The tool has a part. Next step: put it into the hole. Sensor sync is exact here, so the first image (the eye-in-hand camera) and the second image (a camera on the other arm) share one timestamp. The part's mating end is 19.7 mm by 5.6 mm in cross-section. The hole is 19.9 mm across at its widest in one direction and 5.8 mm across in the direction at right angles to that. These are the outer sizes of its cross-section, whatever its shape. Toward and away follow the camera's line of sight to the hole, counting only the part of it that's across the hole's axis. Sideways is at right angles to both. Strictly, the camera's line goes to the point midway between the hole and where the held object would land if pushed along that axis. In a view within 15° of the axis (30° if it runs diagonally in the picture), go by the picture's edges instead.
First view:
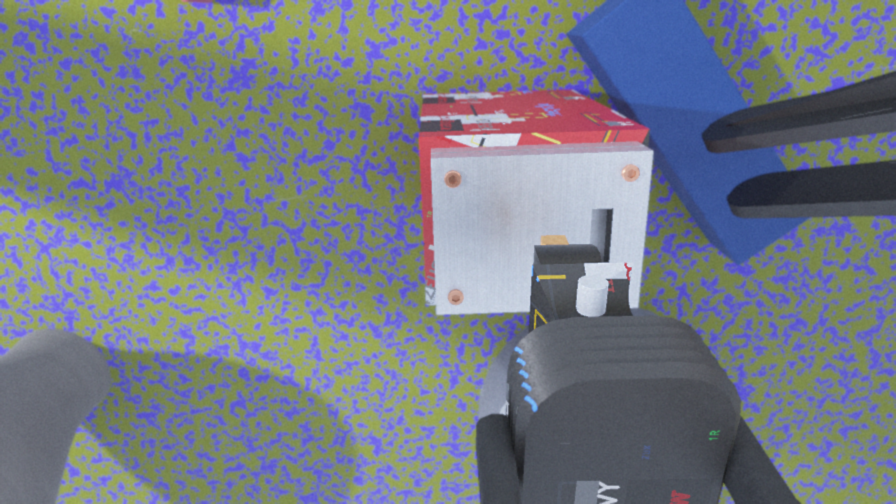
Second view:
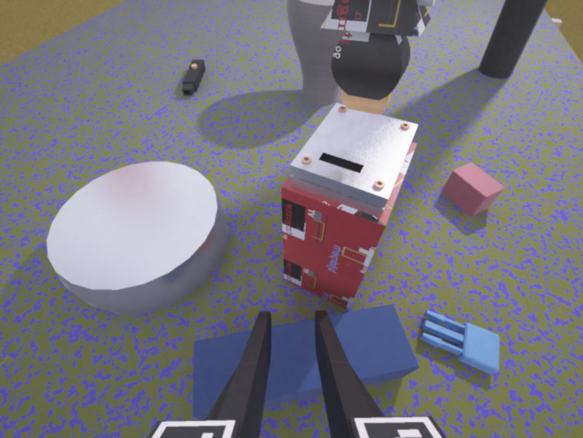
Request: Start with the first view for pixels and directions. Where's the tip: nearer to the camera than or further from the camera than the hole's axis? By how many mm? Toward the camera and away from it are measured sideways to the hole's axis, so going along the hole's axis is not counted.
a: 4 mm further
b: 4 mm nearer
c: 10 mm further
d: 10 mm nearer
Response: d

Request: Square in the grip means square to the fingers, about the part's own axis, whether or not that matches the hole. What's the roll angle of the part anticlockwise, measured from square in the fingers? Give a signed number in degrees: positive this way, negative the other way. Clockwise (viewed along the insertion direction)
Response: +1

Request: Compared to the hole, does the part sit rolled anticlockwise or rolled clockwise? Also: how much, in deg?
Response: 1° clockwise

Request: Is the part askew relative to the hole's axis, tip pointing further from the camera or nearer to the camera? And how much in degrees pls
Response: 4° nearer

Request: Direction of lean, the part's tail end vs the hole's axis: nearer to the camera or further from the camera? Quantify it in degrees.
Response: 4° further

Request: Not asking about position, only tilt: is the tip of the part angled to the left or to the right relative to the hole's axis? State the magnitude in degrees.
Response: 3° right

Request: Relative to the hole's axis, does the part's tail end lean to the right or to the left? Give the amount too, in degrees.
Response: 3° left
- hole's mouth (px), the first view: [600, 243]
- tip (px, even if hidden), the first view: [547, 264]
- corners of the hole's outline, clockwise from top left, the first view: [591, 208], [613, 208], [608, 276], [587, 277]
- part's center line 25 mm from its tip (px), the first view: [567, 319]
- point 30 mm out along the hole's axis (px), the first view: [634, 289]
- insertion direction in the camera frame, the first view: [-0.01, -0.37, 0.93]
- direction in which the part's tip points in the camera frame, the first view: [-0.01, -0.44, 0.90]
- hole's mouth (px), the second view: [340, 162]
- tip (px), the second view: [363, 109]
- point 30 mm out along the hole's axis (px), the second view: [352, 100]
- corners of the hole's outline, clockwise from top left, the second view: [323, 152], [364, 165], [359, 173], [318, 159]
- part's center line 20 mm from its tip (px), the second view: [370, 61]
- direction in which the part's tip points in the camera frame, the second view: [0.07, 0.65, 0.76]
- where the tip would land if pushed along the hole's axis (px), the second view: [356, 141]
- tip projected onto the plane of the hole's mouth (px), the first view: [536, 240]

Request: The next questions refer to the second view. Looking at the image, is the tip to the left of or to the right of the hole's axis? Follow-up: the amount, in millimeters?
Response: 5 mm right

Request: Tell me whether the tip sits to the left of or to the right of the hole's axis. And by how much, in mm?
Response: 5 mm right
